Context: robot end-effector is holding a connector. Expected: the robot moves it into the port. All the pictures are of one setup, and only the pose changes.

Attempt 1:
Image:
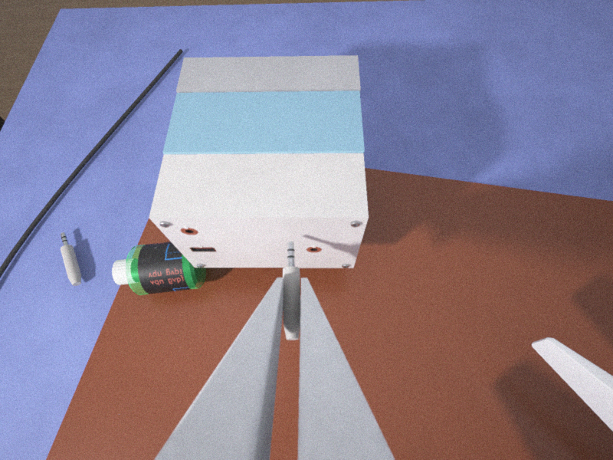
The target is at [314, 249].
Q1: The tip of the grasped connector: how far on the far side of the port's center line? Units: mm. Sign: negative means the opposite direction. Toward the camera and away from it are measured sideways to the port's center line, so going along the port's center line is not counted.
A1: -23.6

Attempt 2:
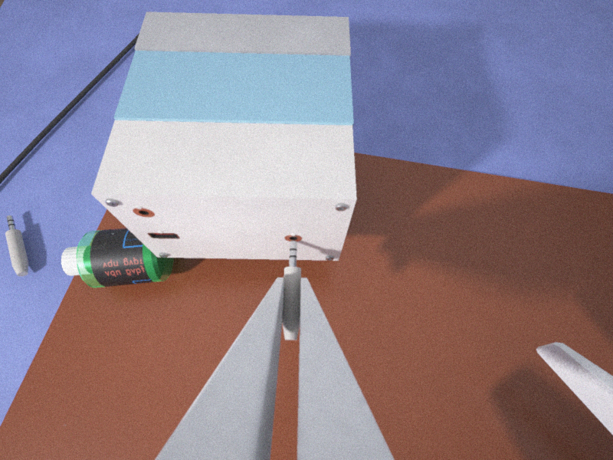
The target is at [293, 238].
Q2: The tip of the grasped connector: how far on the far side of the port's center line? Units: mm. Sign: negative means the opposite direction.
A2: 1.3
